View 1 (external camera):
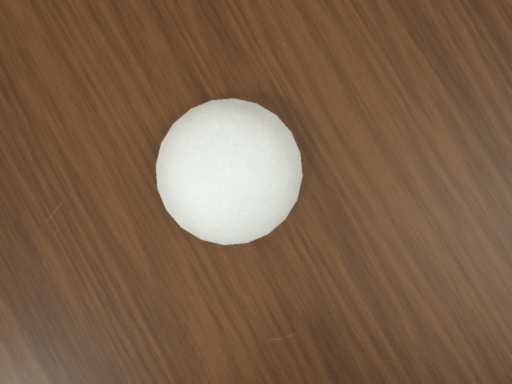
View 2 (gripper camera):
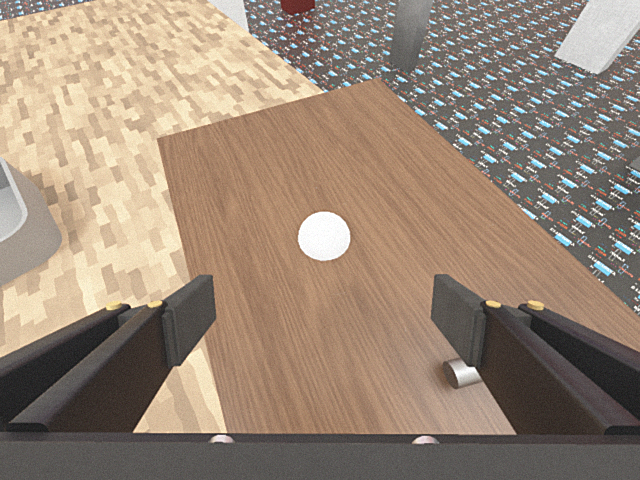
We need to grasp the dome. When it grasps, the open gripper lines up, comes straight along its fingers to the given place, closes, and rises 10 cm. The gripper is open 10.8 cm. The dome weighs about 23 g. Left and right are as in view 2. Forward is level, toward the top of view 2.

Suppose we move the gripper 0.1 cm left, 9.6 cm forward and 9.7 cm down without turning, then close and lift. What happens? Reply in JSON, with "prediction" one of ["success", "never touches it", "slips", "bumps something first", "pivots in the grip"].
{"prediction": "slips"}

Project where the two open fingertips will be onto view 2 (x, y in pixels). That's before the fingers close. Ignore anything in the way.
(265, 240) and (377, 240)

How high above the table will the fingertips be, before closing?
1.4 cm

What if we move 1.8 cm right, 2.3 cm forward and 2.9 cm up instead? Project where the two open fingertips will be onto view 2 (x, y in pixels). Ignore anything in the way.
(243, 225) and (481, 224)

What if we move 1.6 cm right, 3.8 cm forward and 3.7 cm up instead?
(240, 189) and (476, 188)

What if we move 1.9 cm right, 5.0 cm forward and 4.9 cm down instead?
(275, 257) and (421, 257)

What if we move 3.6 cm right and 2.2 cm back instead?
(283, 341) and (520, 342)

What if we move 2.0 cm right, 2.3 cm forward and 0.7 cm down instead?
(262, 261) and (454, 261)

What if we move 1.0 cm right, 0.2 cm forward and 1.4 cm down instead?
(241, 303) and (440, 303)

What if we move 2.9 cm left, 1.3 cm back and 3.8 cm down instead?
(182, 342) and (365, 342)

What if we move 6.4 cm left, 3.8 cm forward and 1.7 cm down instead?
(134, 249) and (307, 249)
